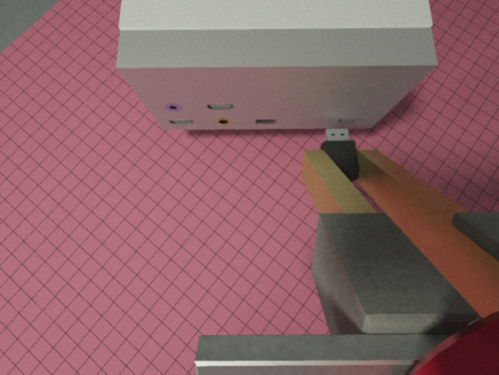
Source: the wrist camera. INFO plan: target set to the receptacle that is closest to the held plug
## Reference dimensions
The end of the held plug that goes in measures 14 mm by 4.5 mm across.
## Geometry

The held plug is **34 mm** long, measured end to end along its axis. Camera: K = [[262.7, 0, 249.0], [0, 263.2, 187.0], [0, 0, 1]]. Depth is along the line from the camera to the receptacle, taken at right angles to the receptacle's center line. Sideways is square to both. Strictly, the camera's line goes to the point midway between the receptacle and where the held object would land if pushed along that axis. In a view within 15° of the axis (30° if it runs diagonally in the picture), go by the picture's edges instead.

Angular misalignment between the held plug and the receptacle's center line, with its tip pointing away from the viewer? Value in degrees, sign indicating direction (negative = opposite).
3
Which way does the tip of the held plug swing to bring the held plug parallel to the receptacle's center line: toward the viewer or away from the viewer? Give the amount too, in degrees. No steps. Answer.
3° toward
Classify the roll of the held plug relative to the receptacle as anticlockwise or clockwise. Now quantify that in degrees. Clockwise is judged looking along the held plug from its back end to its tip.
0°
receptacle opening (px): (349,120)
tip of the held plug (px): (335,130)
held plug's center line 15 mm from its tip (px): (338,151)
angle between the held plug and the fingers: 50°
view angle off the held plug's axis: 64°
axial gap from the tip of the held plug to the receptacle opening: 5.3 mm
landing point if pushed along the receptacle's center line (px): (335,122)
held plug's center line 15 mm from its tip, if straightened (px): (337,152)
